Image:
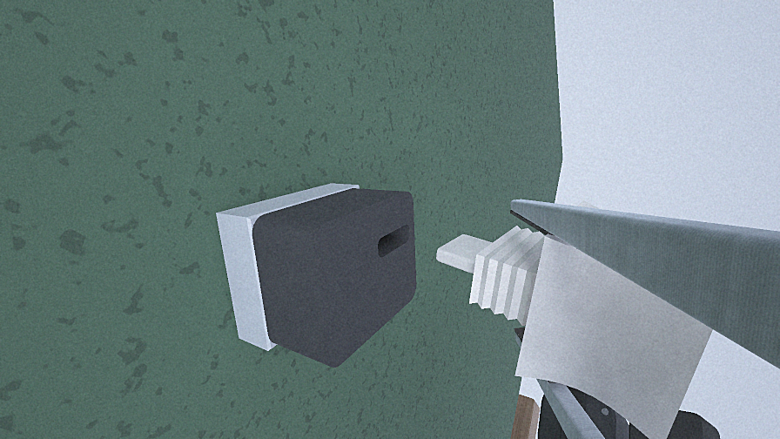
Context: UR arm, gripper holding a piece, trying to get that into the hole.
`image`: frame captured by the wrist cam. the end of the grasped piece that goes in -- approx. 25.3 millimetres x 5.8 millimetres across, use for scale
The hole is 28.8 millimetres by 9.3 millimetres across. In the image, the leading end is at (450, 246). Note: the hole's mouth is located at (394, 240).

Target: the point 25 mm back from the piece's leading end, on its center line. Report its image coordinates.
(505, 264)

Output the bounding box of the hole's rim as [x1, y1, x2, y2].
[377, 222, 409, 259]

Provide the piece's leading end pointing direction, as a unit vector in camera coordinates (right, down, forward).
[-0.78, -0.24, 0.58]

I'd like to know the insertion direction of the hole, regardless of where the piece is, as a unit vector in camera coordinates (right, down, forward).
[-0.84, -0.09, 0.53]

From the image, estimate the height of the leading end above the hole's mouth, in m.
0.0266

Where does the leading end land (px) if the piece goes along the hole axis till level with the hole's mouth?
(398, 239)

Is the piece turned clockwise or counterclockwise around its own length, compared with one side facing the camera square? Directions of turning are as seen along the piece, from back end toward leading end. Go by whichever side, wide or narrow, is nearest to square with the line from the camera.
counterclockwise

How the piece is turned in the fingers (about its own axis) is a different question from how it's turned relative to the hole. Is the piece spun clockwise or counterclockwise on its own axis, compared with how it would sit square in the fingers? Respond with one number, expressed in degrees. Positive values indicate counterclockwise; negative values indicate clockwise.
-0.9

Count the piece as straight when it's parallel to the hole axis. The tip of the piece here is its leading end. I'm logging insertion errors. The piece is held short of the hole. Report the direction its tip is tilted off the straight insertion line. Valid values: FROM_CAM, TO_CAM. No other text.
FROM_CAM

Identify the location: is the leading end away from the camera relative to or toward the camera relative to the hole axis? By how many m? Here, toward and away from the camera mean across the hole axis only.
0.0038 m away

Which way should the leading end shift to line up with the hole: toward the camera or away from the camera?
toward

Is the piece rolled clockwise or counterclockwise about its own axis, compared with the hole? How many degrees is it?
0.0°
